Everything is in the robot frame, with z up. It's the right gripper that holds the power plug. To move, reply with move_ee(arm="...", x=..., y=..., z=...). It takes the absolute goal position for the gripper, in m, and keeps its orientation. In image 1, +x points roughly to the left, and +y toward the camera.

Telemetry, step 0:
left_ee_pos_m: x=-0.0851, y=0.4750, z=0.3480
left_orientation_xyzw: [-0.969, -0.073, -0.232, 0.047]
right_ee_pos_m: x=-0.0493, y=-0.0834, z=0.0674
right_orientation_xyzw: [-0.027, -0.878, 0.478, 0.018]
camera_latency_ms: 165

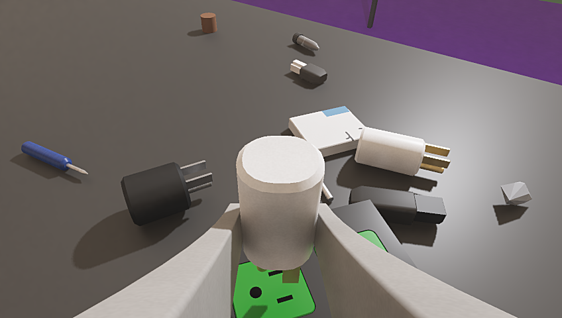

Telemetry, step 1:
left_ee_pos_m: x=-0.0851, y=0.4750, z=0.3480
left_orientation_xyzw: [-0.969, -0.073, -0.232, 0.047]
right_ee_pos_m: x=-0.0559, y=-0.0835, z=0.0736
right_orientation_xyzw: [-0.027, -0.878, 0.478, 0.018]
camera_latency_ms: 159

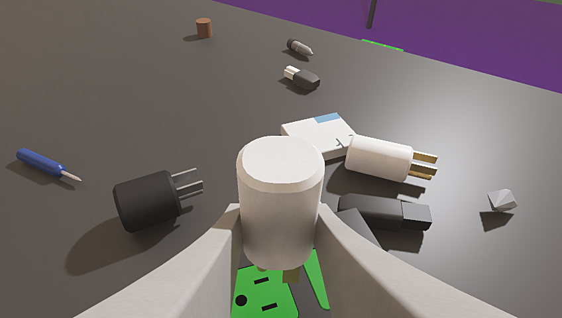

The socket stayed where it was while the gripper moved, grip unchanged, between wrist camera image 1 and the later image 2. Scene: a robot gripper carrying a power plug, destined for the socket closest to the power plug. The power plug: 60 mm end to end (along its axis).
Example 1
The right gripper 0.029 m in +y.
move_ee(arm="right", x=-0.0559, y=-0.0545, z=0.0736)
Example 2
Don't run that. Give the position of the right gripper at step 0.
x=-0.0493, y=-0.0834, z=0.0674
